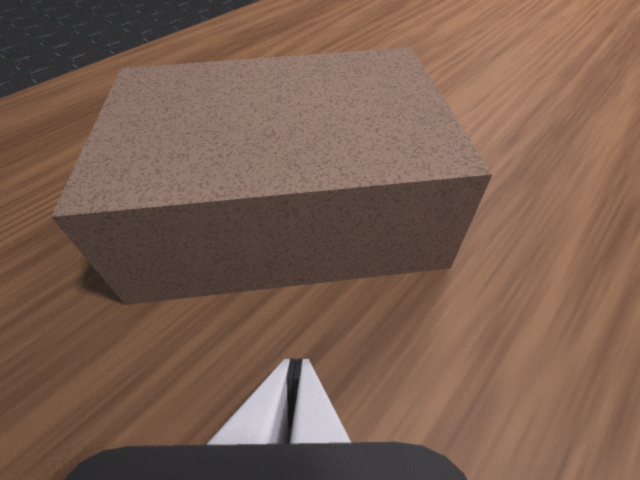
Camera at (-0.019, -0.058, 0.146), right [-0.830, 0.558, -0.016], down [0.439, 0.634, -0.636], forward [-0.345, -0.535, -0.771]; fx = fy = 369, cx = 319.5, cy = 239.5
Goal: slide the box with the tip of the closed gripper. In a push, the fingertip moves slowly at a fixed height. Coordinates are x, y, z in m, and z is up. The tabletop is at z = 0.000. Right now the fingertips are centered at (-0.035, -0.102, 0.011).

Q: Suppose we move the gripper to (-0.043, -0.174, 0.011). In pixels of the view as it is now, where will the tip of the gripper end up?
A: (230, 244)

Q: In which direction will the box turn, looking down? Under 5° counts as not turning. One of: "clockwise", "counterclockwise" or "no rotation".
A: clockwise
